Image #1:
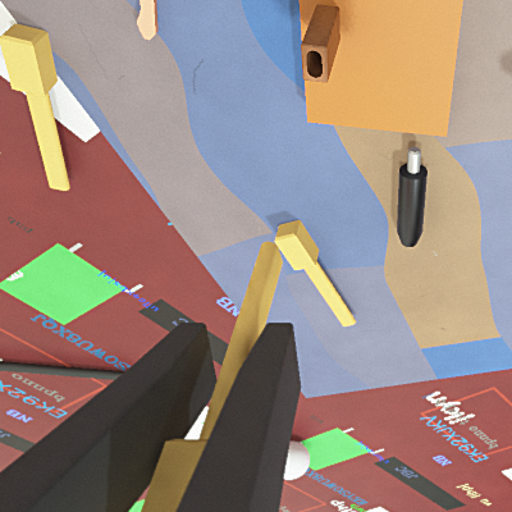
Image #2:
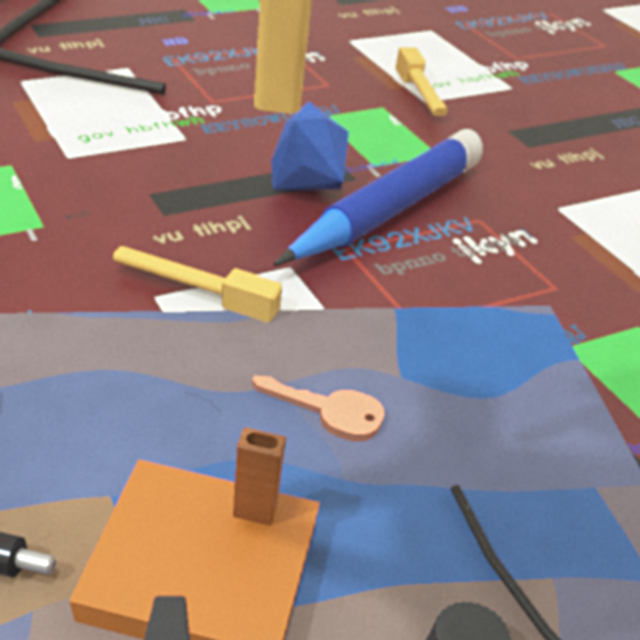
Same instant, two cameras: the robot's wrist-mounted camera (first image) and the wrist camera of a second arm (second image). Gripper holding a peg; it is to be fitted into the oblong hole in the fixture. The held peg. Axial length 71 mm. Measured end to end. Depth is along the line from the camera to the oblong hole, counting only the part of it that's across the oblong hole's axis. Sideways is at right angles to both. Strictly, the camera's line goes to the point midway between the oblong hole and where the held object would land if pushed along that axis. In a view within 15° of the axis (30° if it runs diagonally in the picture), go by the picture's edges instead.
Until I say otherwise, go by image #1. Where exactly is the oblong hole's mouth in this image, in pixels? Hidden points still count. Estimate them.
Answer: (314, 64)
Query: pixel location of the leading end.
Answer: (271, 254)
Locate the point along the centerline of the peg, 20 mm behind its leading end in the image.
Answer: (251, 322)
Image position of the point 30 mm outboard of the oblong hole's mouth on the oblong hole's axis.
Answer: (297, 115)
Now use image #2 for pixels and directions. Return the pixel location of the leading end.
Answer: (277, 106)
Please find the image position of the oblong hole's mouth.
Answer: (262, 440)
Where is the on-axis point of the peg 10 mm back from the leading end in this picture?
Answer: (282, 40)
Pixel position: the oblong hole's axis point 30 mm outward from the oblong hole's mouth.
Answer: (271, 349)
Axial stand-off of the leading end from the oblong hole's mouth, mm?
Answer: 84 mm
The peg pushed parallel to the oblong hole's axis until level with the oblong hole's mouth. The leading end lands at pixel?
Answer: (249, 447)
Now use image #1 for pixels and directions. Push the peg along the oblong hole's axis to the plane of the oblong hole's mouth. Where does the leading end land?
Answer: (326, 73)
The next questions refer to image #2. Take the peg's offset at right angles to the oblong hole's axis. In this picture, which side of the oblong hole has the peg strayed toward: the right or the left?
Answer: It has strayed toward the left.
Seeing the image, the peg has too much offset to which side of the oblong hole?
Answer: The left
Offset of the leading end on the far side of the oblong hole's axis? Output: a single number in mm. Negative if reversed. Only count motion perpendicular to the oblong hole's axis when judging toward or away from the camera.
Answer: -3
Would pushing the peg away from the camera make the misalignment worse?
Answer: No
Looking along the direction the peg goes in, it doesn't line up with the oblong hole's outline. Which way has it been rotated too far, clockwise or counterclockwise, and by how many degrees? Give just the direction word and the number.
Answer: counterclockwise 6.9
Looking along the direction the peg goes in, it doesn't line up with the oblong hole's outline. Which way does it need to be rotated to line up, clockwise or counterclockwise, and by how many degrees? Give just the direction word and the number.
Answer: clockwise 6.9
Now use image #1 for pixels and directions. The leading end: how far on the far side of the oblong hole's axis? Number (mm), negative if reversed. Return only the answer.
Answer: 1
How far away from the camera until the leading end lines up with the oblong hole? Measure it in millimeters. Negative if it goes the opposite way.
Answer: -1
